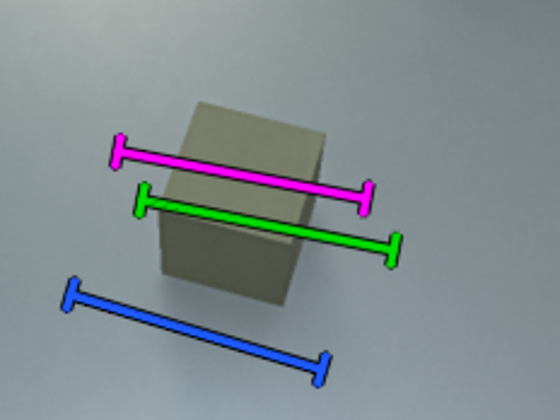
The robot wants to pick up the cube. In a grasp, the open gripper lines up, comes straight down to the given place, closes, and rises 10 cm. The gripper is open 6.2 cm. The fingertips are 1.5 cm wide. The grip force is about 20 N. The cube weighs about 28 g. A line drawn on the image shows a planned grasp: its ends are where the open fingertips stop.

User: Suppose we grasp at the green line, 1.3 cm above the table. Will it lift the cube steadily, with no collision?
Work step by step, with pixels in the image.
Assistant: Open fingertips: [141, 200] and [393, 250]
Way in: clear.
The fingers overlap it by 1.8 cm from their tips.
Width at the pads: 3.0 cm
Once gripped, the pads press on it head-on.
Weight: about 28 g
Center of mass: [241, 205], 0.2 cm horizontally from the middle of where it's gripped
The pads can hold that.
Answer: Yes
